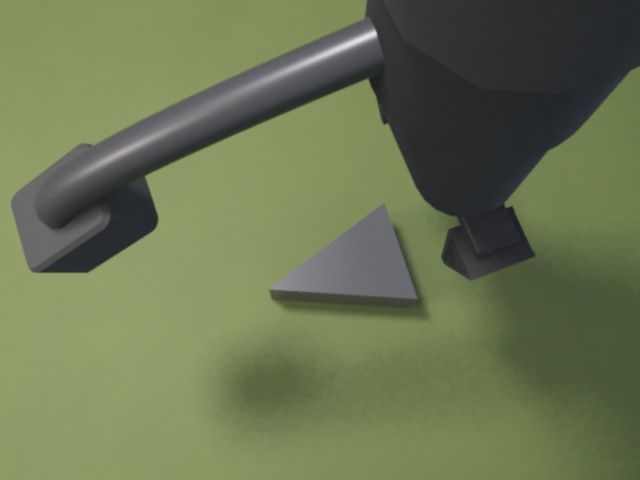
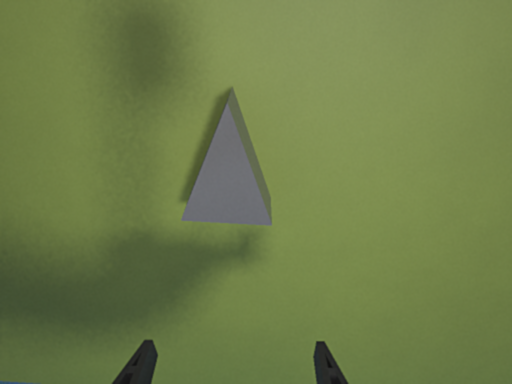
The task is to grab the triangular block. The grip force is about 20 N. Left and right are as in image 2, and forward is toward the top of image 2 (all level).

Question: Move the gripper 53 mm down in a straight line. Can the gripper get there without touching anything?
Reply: Yes
